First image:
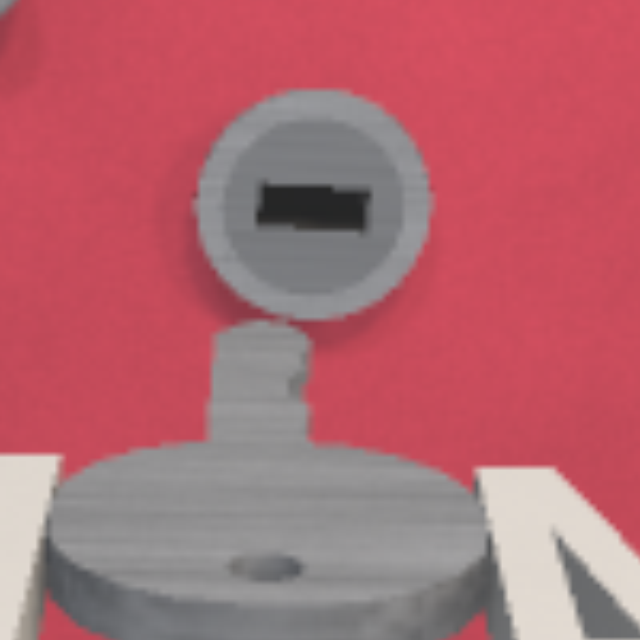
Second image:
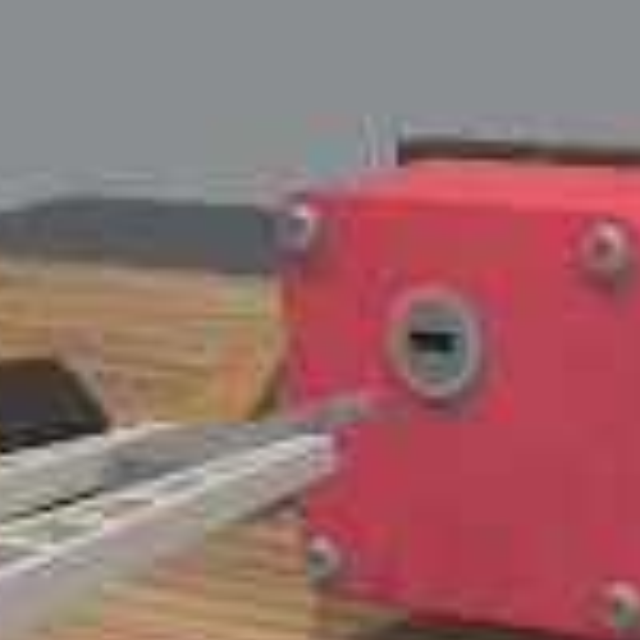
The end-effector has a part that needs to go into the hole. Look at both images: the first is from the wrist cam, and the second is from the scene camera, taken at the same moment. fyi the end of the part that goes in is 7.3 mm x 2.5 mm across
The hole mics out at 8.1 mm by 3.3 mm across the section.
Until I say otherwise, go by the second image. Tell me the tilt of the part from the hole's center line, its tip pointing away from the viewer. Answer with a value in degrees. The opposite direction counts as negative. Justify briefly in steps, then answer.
If it were straight, the part would be seen about 42° from end-on
It's seen about 42° from end-on
Its tail end leans 42 - 42 = 0°
=> 0
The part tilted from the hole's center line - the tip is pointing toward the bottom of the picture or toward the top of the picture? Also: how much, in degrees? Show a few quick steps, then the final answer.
Tip at (377, 399)
50 mm back along its center line: (149, 471)
If it were straight, that would be at (149, 471)
The difference has a component of 0.0 px toward the bottom of the picture
At about 7.01 px/mm, that's 0.0 / 7.01 = 0.0 mm
Its tail end leans asin(0.0 / 50) = 0° that way
=> 0°
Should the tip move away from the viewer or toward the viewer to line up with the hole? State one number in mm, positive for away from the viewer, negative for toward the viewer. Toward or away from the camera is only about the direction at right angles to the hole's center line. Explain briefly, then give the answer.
The second image: tip at (377, 399), hole at (432, 342)
The first image: tip at (267, 338), hole at (313, 207)
Let g be the gap along the axis, d the offset away from the second image's camera, and s the offset downward in the second image
s ≈ 5.8 mm
In the second image it looks 10.3 mm out along the axis: 0.66 g + 0.75 d - 0.01 s = 10.3
In the first image it looks -3.7 mm across the axis (right is positive): -0.98 d + 0.19 s = -3.7
Solving: g = 10.1 mm, d = 4.9 mm
=> -4.9
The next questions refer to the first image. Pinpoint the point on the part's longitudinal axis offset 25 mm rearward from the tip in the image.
(266, 462)
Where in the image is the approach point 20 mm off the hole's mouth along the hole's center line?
(317, 284)
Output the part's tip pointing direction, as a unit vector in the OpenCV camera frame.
[0.08, -0.37, 0.93]
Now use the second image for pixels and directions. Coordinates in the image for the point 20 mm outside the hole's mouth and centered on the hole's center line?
(345, 368)
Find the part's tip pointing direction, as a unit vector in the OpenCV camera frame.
[0.75, -0.23, 0.61]
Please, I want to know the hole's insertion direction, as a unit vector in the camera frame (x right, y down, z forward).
[0.75, -0.23, 0.61]
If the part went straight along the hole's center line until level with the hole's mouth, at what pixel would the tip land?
(419, 385)
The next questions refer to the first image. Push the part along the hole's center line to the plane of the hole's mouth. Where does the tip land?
(268, 297)
